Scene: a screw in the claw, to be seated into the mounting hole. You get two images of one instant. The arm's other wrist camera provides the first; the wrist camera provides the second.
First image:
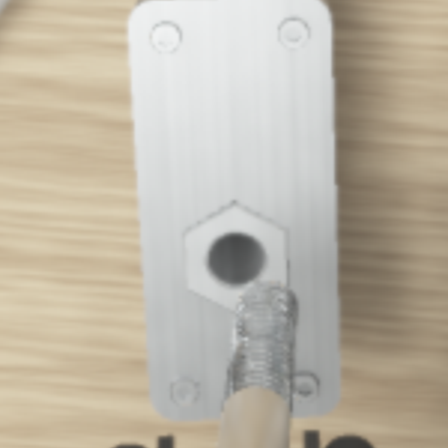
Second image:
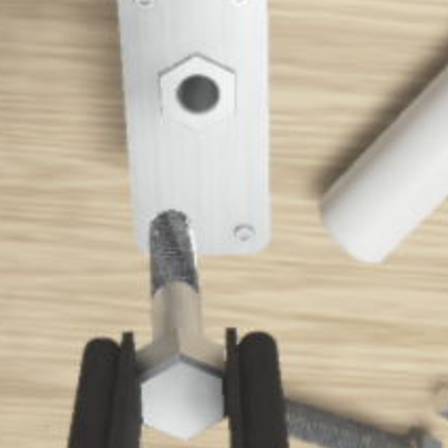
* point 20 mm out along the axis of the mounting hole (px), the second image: (198, 143)

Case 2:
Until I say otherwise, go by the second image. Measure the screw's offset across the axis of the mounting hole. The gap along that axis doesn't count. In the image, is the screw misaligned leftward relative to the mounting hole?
Yes

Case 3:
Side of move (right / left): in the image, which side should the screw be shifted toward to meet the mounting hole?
Right
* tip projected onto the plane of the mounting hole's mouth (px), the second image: (174, 131)

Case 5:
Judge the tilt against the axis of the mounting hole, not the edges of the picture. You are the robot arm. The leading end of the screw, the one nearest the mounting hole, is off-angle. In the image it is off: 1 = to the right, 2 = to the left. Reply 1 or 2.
2

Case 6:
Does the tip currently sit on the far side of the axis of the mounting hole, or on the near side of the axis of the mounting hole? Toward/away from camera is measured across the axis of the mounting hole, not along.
far side

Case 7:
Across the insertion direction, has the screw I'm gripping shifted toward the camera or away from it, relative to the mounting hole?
It has shifted away from the camera.
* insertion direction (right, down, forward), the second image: [0.01, -0.40, 0.92]
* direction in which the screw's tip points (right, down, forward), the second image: [-0.05, -0.31, 0.95]
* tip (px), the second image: (171, 228)
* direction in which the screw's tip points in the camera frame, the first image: [0.07, -0.32, 0.95]
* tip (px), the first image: (268, 306)
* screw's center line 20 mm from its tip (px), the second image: (175, 289)
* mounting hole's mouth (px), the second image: (198, 94)
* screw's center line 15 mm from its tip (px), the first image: (261, 371)
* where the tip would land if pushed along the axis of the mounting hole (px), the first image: (269, 206)
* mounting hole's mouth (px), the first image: (236, 260)

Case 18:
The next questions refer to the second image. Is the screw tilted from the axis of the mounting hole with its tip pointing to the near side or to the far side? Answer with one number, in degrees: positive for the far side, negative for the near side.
5

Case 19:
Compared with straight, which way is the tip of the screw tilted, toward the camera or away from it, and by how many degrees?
Away from the camera, 5°
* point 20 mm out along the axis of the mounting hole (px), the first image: (232, 317)

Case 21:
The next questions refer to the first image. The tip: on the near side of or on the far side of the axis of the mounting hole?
near side
